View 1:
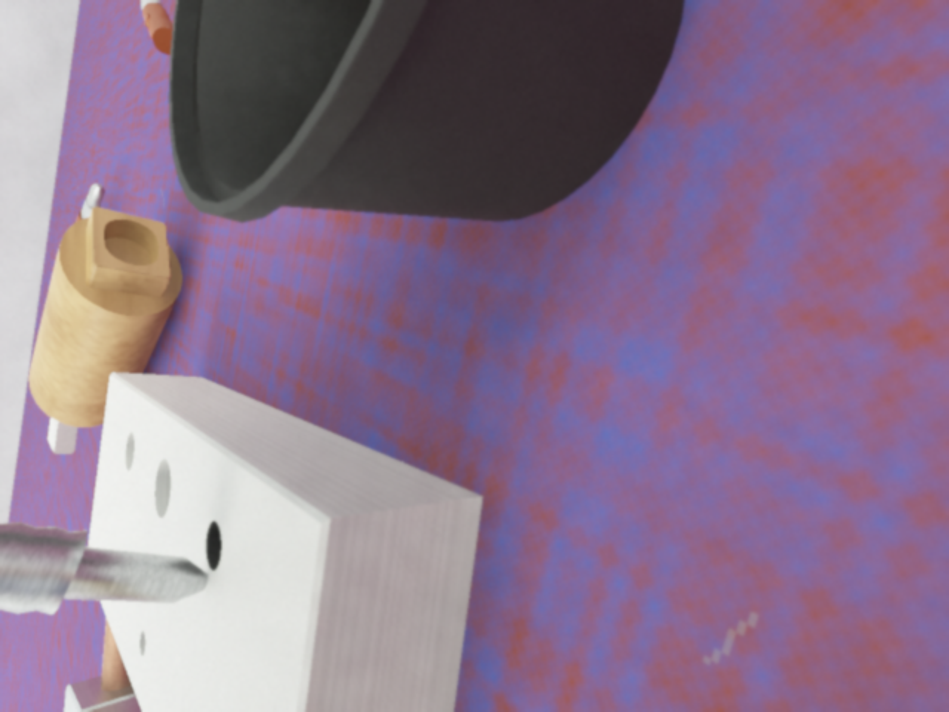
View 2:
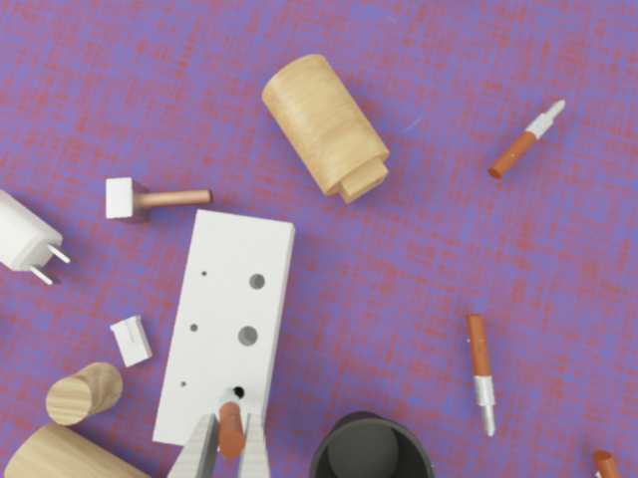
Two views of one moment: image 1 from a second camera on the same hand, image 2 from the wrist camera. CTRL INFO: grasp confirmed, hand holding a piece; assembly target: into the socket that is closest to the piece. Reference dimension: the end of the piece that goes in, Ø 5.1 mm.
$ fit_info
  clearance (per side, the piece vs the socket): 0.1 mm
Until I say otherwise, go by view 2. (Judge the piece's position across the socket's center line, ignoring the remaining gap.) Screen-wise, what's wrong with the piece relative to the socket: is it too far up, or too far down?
It's too far up on the screen.
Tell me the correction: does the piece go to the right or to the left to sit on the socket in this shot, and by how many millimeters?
To the right, 4.4 millimeters
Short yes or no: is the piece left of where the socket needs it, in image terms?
Yes
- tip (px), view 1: (204, 582)
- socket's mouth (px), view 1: (213, 545)
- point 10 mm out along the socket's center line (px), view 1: (114, 561)
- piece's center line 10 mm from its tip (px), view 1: (110, 574)
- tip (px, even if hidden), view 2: (227, 391)
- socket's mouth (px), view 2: (238, 392)
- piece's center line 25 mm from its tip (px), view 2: (229, 410)
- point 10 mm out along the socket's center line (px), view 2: (232, 400)
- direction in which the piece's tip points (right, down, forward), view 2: [-0.27, 0.13, 0.95]
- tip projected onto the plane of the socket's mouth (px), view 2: (228, 390)
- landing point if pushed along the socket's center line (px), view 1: (208, 581)
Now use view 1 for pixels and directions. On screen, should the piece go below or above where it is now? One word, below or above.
above
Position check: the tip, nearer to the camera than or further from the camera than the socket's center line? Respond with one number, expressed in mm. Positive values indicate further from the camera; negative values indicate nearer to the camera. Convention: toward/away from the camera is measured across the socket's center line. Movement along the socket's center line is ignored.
2.1
